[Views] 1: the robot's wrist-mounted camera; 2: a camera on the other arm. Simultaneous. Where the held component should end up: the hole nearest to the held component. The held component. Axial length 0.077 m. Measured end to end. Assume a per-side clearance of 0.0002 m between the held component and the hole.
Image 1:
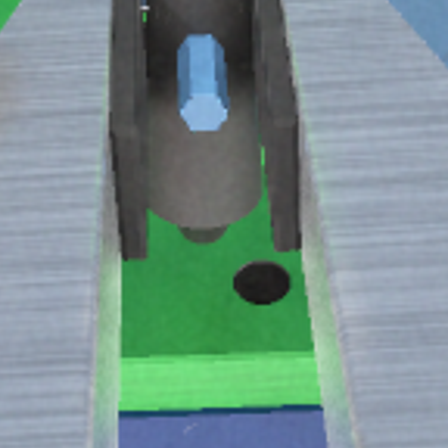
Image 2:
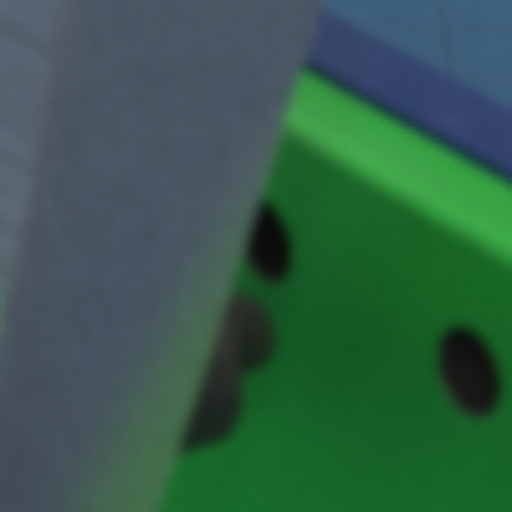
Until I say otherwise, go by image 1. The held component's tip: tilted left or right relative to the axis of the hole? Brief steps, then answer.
Tip at (203, 228)
20 mm back along its center line: (199, 46)
If it were straight, that would be at (192, 52)
The difference has a component of 6.7 px right
At about 11.3 px/mm, that's 6.7 / 11.3 = 0.6 mm
Its rear end leans asin(0.6 / 20) = 2° that way, so its tip points left
Final answer: left
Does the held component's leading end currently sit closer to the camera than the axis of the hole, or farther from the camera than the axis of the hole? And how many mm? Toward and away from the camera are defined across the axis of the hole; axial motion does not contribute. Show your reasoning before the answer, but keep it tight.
Image 1: tip at (203, 228), hole at (262, 281)
Image 2: tip at (254, 328), hole at (264, 241)
Let g be the gap along the axis, d the offset away from image 1's camera, and s the offset to the right in image 1
s ≈ -5.3 mm
In image 1 it looks 4.8 mm out along the axis: 0.7 g + 0.71 d + 0.02 s = 4.8
In image 2 it looks 4.8 mm across the axis (down is positive): 0.83 d - 0.55 s = 4.8
Solving: g = 4.7 mm, d = 2.3 mm
Final answer: 2.3 mm farther
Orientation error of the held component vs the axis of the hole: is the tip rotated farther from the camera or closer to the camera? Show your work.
If it were straight, the held component would be seen about 47° from end-on
It's seen about 49° from end-on
Its rear end leans 49 - 47 = 2° farther from the camera, so its tip points closer to the camera
Final answer: closer
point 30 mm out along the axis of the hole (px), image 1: (252, 14)
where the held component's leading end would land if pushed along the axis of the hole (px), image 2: (315, 308)
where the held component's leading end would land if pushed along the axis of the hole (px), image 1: (205, 265)
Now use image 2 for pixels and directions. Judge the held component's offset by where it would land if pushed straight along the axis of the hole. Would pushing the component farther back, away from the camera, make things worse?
No
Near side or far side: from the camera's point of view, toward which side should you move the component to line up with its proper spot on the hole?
Far side
